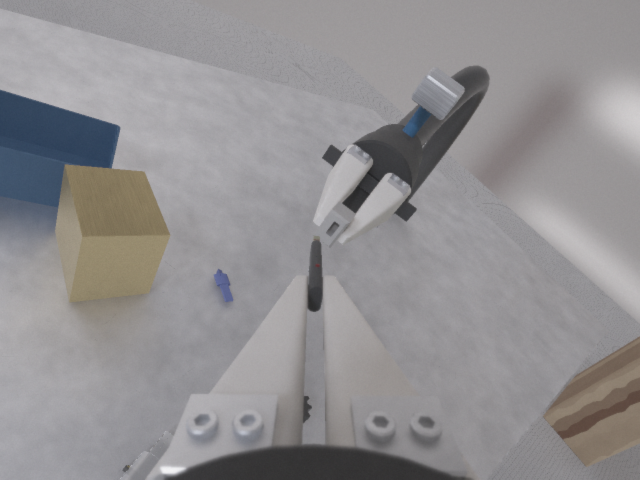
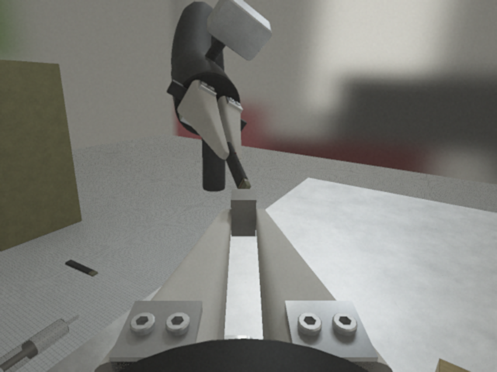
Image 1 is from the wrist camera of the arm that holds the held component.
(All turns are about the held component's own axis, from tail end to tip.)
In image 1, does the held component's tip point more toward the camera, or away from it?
Away

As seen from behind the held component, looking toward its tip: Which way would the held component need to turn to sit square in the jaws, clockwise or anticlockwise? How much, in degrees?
Anticlockwise, 8°
